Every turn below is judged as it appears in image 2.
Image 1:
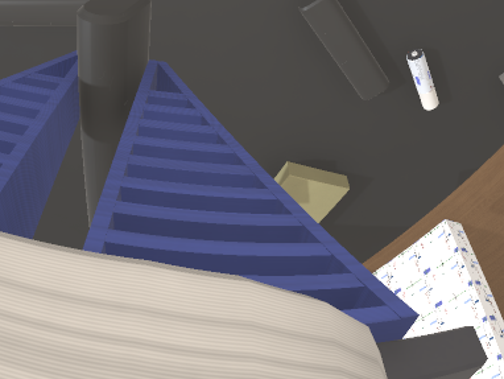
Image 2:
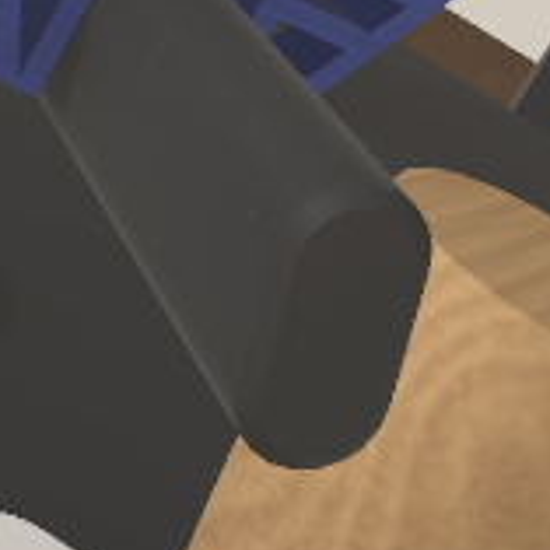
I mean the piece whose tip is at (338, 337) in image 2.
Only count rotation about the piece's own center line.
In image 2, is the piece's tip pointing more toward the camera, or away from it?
toward
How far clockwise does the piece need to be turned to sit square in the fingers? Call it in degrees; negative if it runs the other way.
15
